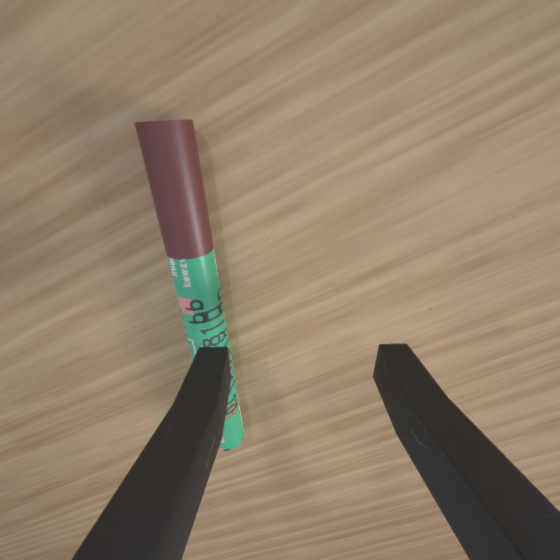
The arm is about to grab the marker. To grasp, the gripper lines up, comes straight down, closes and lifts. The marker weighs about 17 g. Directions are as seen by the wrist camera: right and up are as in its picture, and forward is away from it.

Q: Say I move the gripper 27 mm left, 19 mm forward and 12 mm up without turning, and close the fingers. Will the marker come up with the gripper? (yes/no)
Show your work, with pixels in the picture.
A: Open fingertips: (170, 319) and (293, 317)
Their height above the table: 7 mm
Way in: clear.
The fingers overlap it by 9 mm from their tips.
Width at the pads: 15 mm
Once gripped, the pads press on it head-on.
Weight: about 17 g
Center of mass: (204, 320), 0 mm horizontally from the middle of where it's gripped
The pads can hold that.
Answer: yes

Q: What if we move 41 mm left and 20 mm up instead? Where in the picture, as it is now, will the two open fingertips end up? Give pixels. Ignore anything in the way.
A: (108, 305) and (255, 303)

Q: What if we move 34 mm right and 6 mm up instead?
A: (330, 344) and (475, 342)

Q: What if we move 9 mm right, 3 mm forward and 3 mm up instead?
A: (257, 352) and (398, 349)

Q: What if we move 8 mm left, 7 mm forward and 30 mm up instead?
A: (212, 275) and (348, 274)
